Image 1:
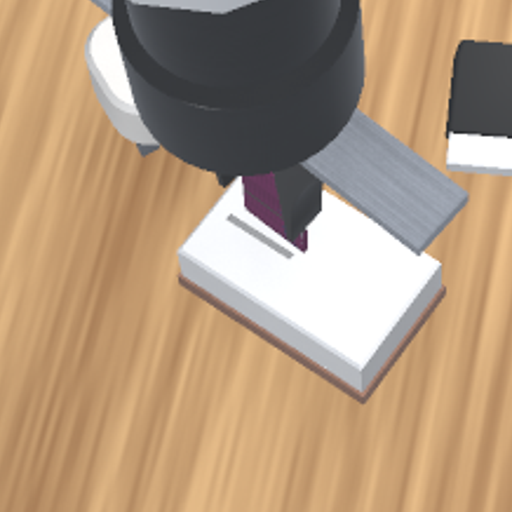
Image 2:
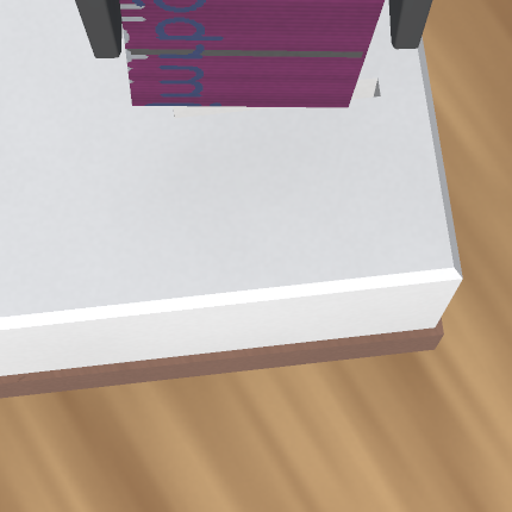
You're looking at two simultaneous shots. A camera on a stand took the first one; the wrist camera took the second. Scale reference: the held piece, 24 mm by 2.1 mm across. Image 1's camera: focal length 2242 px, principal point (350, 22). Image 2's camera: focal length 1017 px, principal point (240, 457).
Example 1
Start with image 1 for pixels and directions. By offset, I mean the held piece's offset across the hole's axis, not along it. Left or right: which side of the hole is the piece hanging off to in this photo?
right
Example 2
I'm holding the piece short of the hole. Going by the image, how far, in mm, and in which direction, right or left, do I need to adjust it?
5.3 mm, left
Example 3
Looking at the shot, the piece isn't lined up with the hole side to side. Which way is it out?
Right
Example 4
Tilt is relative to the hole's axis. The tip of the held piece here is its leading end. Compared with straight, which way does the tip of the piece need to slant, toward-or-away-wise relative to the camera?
Away from the camera
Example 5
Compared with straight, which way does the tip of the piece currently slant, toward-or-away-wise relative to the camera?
Toward the camera
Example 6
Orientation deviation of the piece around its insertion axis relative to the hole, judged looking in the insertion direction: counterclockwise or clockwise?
clockwise
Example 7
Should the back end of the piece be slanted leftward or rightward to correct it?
It should be slanted leftward.
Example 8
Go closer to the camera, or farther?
Farther.
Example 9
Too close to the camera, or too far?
Too close.
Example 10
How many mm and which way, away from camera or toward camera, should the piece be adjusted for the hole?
1.1 mm away from the camera.
